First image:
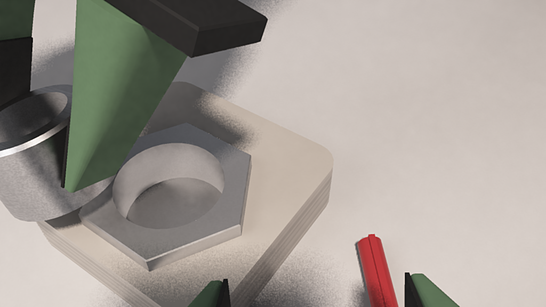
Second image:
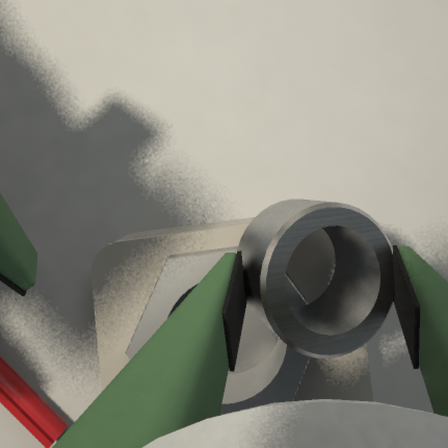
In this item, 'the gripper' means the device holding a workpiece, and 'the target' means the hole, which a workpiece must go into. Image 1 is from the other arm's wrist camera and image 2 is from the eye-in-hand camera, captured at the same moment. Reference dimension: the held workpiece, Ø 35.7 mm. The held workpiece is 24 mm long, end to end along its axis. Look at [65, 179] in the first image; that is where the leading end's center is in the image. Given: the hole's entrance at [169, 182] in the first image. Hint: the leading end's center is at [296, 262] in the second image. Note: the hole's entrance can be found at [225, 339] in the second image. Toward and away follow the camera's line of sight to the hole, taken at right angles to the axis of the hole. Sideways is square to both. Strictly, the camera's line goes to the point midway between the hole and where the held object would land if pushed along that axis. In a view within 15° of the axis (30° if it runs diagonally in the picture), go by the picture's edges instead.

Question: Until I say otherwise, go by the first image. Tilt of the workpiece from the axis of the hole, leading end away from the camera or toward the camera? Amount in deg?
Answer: 15 deg toward

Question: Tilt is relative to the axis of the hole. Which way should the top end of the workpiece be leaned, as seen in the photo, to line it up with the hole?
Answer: Right

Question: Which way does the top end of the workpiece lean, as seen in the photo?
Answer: Left

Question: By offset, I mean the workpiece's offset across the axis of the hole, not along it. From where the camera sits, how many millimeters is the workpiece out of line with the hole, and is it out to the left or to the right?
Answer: 29 mm, to the left

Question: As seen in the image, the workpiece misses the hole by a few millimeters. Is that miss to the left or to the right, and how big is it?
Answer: To the left, 29 mm
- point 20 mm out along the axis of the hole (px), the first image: [158, 139]
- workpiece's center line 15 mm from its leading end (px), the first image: [41, 141]
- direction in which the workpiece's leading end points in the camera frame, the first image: [0.23, 0.78, 0.59]
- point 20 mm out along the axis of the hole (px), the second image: [220, 370]
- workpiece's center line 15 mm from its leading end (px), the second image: [318, 272]
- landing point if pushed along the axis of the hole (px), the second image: [294, 257]
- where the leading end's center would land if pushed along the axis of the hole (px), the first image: [72, 192]
